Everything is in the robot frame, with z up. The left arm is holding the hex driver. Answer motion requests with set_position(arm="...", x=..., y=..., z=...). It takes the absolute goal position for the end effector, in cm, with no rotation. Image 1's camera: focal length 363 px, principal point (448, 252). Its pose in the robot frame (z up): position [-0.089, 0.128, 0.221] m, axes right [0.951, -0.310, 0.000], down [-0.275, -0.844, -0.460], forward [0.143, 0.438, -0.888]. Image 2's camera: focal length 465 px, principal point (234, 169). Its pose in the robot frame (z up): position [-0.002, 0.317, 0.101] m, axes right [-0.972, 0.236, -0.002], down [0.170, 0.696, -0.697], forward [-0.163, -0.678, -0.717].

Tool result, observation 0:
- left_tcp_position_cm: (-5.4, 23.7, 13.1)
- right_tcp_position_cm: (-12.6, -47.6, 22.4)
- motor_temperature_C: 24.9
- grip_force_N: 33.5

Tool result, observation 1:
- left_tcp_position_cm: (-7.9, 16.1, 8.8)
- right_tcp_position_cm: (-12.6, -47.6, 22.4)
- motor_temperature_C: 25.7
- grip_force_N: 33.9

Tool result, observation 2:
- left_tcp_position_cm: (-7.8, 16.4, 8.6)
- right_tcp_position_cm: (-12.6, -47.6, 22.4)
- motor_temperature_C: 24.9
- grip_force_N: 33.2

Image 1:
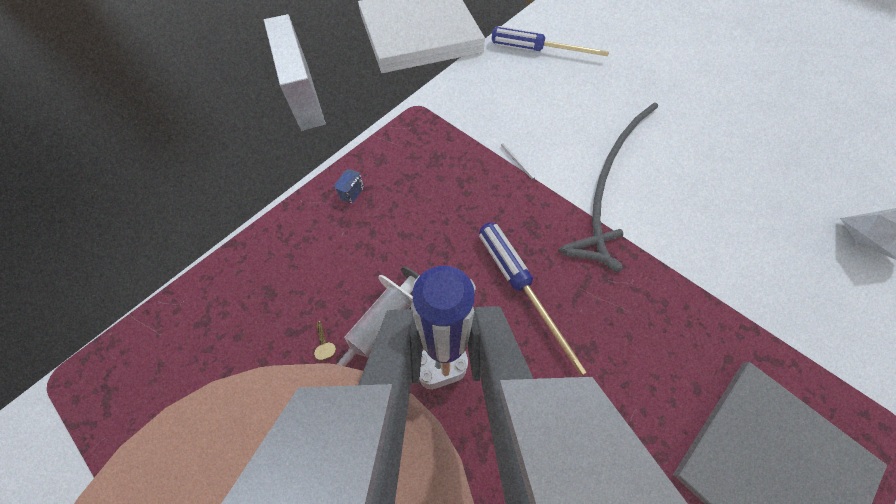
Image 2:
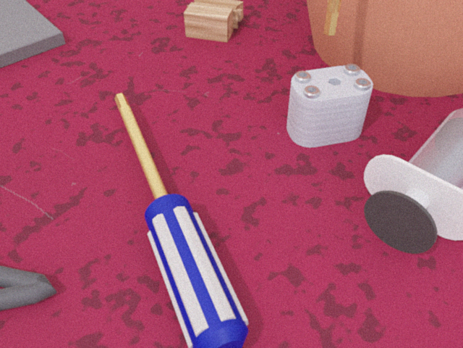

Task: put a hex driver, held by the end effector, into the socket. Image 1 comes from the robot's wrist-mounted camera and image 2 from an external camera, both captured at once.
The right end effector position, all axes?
(-12.6, -47.6, 22.4)
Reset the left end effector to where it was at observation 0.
set_position(arm="left", x=-5.4, y=23.7, z=13.1)
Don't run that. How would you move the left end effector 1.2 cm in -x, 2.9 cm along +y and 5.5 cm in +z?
set_position(arm="left", x=-9.0, y=19.3, z=14.1)
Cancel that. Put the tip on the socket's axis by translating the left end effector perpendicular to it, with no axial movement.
set_position(arm="left", x=-8.0, y=17.2, z=8.6)
